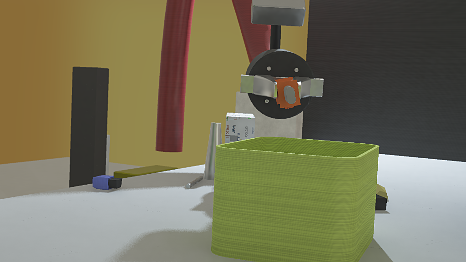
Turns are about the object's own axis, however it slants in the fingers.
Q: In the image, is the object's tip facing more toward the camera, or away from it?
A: toward

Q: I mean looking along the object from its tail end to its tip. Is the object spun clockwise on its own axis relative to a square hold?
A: yes

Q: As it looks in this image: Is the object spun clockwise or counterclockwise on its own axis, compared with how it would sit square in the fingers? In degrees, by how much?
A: counterclockwise, 13°
